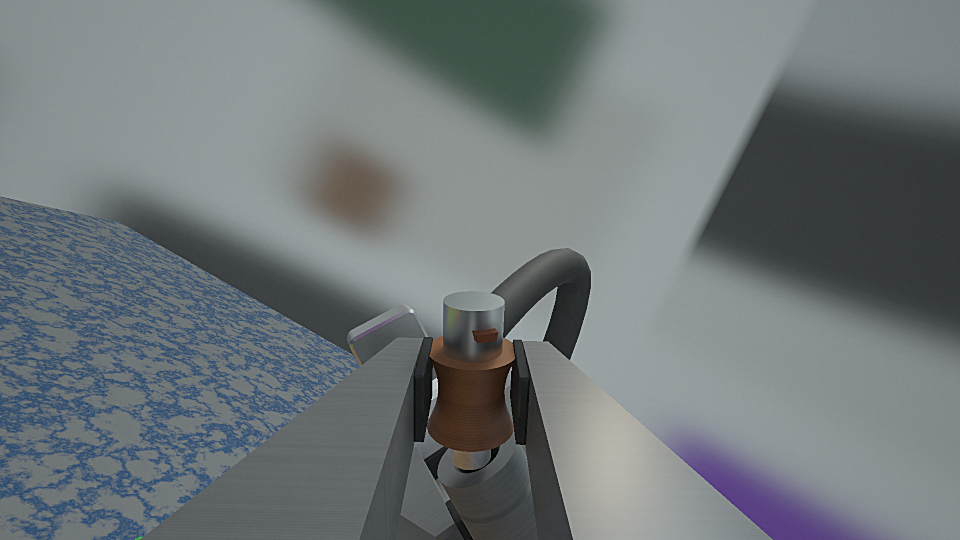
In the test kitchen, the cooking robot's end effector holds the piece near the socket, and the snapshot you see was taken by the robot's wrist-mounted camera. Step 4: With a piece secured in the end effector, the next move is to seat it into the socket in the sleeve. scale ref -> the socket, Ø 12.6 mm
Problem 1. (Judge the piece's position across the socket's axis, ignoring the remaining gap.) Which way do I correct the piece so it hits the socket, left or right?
right
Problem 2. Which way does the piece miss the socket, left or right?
left
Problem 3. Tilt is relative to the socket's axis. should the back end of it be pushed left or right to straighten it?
left
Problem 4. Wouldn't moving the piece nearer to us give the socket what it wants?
No
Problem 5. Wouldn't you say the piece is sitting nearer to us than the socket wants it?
Yes
